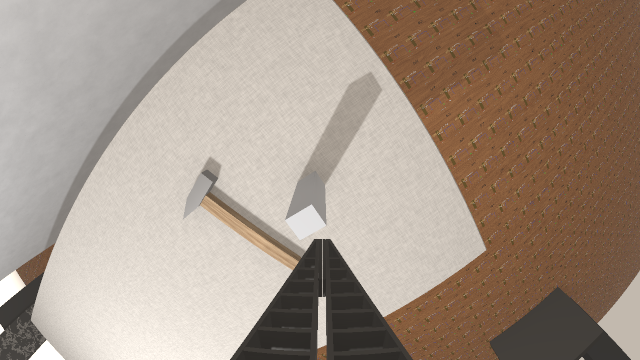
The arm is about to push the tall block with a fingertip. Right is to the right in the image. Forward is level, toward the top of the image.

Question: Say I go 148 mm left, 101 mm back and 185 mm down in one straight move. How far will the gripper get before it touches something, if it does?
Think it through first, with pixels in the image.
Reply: Path of the gripper's tip: (322, 247) to (221, 240)
Height above the table: 205 mm to 20 mm
Nothing is in the way.
Answer: All the way
